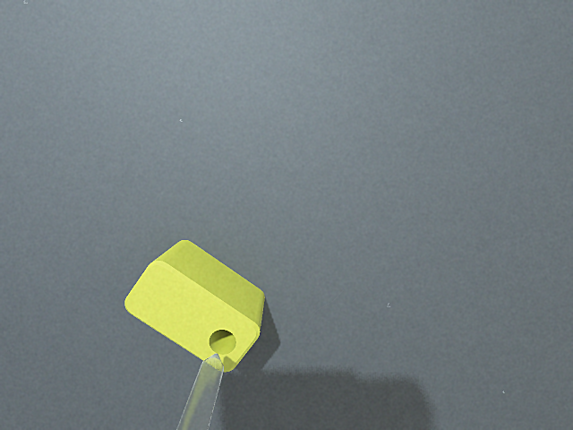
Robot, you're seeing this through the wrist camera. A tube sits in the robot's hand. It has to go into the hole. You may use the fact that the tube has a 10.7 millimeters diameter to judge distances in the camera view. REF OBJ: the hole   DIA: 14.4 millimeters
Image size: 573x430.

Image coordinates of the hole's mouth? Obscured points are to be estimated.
[222, 342]
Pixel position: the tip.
[216, 355]
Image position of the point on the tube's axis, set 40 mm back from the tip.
[195, 421]
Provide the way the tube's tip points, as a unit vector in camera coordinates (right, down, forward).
[-0.03, -0.16, 0.99]
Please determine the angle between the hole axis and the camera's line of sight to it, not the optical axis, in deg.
33°
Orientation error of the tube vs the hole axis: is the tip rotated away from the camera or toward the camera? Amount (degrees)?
away, 1°
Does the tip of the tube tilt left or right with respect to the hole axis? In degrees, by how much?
left, 1°
